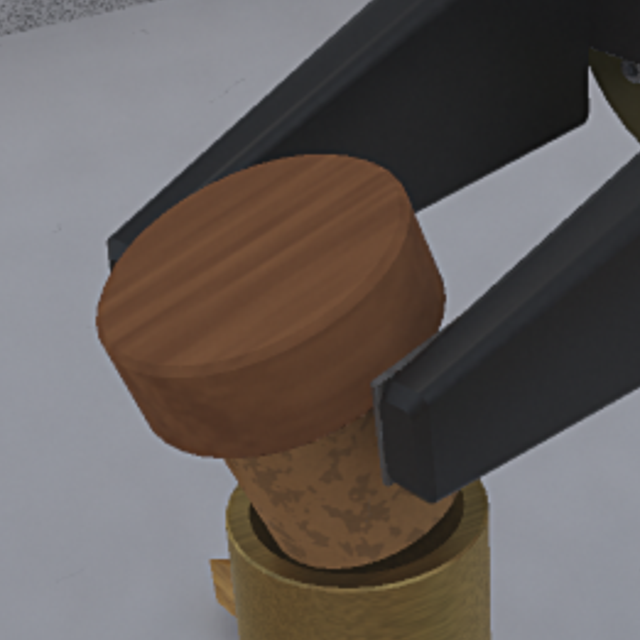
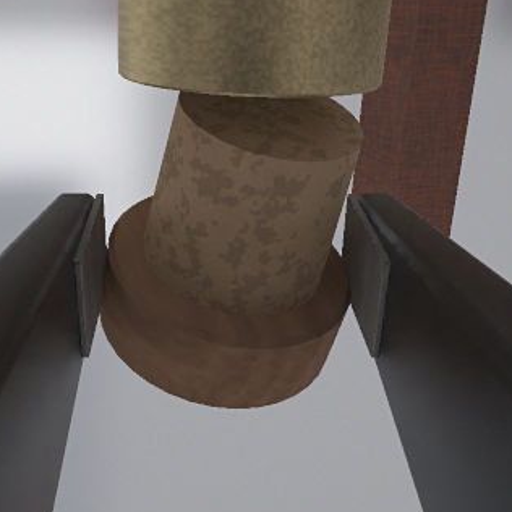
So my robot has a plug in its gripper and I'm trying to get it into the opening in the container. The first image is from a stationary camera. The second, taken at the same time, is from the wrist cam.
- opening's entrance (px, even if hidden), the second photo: (248, 77)
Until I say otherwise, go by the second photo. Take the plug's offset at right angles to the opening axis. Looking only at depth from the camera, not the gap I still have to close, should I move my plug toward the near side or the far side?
Toward the near side.
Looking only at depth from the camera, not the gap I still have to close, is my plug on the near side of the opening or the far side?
It's on the far side.
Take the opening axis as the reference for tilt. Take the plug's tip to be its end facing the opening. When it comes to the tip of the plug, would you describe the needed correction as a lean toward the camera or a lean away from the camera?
Away
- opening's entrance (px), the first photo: (356, 506)
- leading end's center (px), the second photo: (271, 112)
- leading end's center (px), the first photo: (365, 492)
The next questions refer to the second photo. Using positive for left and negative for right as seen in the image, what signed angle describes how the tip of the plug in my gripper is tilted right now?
-10°
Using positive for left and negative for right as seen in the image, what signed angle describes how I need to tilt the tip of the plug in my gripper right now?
10°
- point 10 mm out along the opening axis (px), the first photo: (352, 448)
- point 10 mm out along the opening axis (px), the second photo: (244, 145)
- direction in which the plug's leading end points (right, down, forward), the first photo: [0.38, 0.70, 0.61]
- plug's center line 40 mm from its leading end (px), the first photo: (254, 271)
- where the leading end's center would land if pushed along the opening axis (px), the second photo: (273, 76)
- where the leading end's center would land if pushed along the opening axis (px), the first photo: (367, 522)
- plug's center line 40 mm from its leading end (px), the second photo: (217, 308)
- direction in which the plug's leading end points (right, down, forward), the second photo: [0.18, -0.81, -0.56]
